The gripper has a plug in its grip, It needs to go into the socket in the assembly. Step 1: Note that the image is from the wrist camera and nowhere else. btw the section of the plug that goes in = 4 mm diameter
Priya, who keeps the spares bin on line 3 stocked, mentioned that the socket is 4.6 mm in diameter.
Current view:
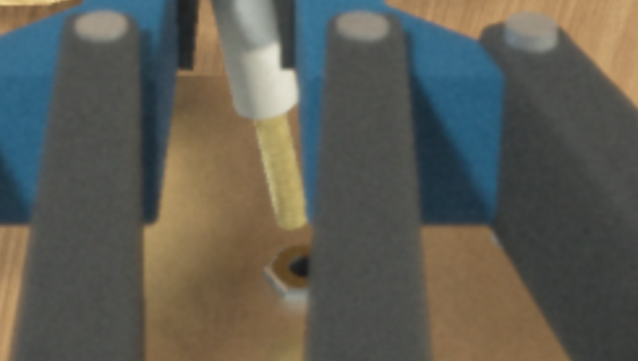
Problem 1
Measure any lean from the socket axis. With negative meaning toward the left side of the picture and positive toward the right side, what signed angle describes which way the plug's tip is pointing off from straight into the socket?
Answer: +11°

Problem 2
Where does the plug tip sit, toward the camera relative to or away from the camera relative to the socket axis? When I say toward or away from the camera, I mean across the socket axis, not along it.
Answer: Toward
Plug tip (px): [293, 223]
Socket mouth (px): [305, 266]
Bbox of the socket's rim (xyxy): [288, 255, 322, 278]
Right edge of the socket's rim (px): [322, 267]
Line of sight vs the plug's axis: 54°
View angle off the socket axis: 52°
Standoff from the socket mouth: 8.2 mm
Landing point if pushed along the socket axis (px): [292, 277]
